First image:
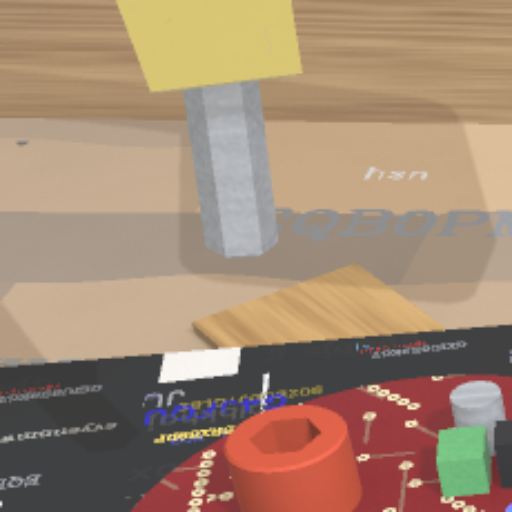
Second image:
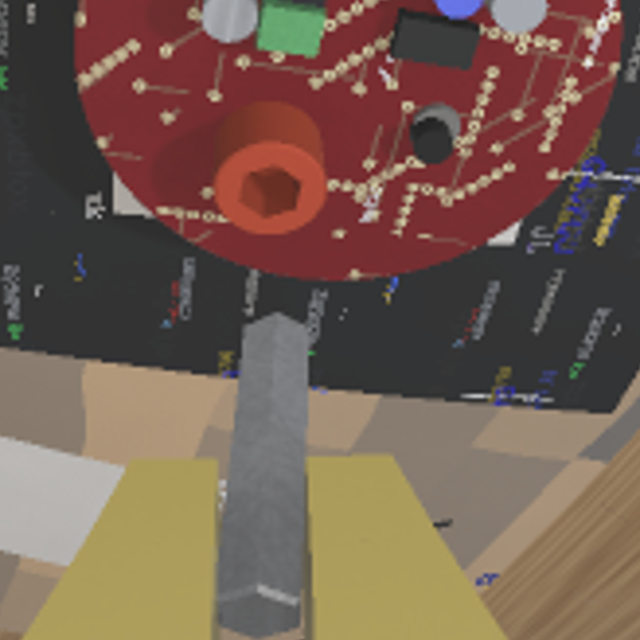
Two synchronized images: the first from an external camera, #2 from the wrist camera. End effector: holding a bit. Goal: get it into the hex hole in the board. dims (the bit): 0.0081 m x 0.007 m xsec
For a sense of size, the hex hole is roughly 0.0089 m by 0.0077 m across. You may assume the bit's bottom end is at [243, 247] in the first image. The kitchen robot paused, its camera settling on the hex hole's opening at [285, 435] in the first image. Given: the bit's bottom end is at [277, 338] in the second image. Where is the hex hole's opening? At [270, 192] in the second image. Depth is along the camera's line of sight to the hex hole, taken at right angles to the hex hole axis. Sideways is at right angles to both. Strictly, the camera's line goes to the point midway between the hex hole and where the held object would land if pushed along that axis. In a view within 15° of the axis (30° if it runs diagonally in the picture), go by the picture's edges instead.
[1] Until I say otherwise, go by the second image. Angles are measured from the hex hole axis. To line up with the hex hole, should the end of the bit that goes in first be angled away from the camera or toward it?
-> toward
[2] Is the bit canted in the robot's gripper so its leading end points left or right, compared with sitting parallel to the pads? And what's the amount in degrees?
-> 4° right
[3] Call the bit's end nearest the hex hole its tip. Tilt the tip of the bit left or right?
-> Left
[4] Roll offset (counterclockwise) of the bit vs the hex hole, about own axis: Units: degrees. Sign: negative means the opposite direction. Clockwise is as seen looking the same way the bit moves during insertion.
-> 11
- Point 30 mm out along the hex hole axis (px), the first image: [232, 234]
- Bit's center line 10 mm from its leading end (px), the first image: [232, 170]
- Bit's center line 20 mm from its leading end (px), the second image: [268, 473]
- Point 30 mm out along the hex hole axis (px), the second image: [276, 356]
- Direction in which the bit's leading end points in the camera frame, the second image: [0.12, -0.51, 0.85]
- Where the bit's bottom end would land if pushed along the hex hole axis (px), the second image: [271, 187]
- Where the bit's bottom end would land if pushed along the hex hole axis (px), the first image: [292, 435]
